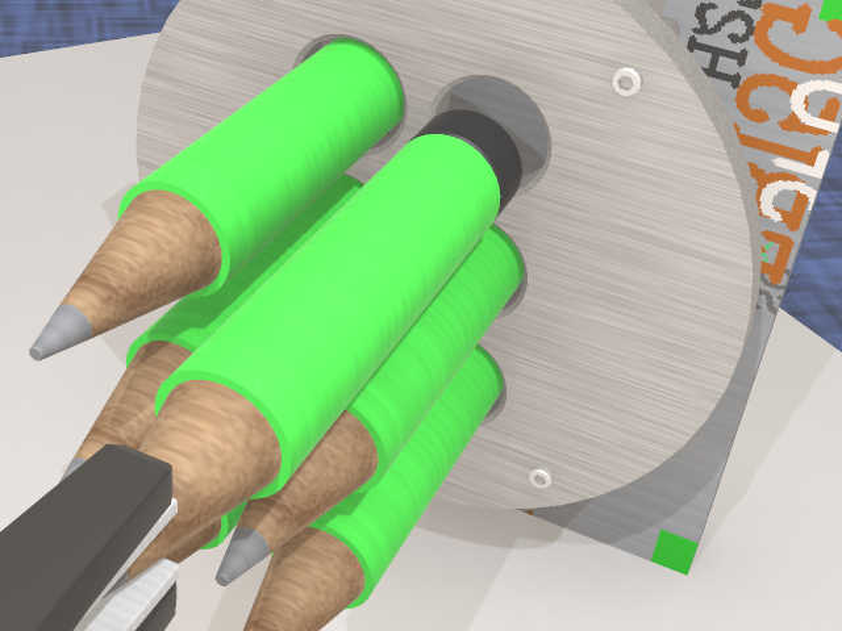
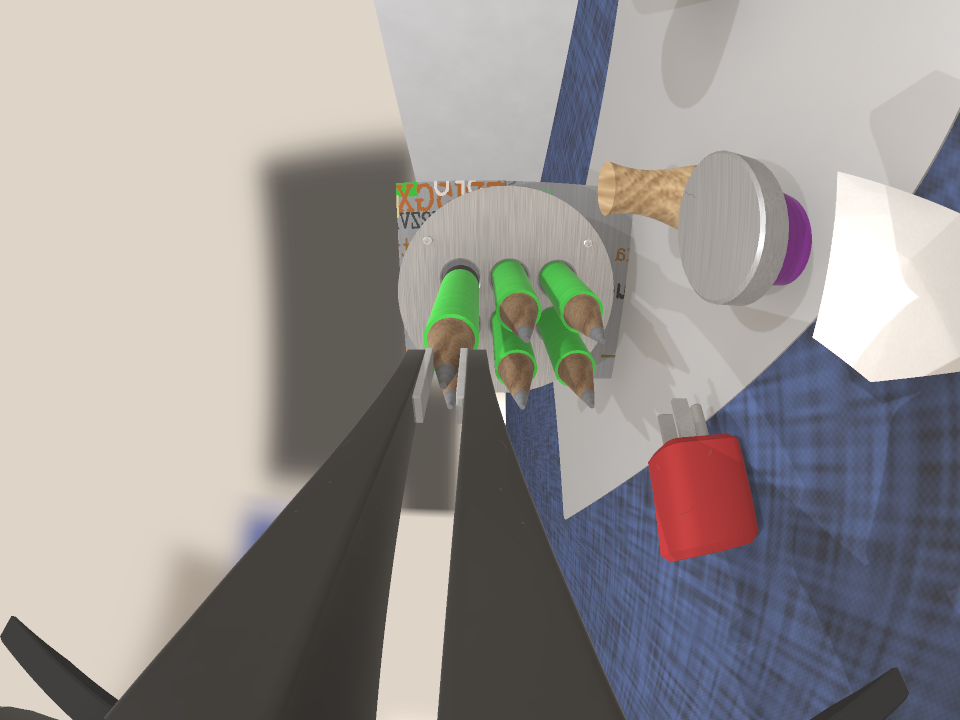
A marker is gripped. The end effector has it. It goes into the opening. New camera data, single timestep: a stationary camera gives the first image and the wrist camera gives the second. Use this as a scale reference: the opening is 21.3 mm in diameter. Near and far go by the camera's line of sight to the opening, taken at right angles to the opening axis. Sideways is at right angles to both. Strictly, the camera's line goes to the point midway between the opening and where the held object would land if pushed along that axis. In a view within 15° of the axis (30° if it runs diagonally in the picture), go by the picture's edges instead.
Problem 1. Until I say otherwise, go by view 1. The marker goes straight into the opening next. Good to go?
Yes. It's lined up and straight, so guide it straight in.
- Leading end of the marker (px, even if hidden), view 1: x=471, y=159
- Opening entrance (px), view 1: x=487, y=138
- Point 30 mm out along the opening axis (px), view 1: x=415, y=217
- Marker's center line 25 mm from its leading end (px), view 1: x=408, y=229
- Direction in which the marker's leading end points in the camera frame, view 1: [0.41, -0.52, 0.75]
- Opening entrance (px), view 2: x=460, y=278
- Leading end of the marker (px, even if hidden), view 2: x=461, y=281
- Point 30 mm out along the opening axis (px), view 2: x=457, y=293
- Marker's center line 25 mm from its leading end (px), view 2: x=458, y=295
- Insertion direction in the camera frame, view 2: [0.01, -0.45, 0.90]
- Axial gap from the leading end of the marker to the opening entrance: 7 mm
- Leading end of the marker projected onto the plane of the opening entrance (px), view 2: x=461, y=278
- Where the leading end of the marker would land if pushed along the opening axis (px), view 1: x=487, y=142

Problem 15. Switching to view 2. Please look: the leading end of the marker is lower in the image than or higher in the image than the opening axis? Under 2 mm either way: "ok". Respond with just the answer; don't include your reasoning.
ok
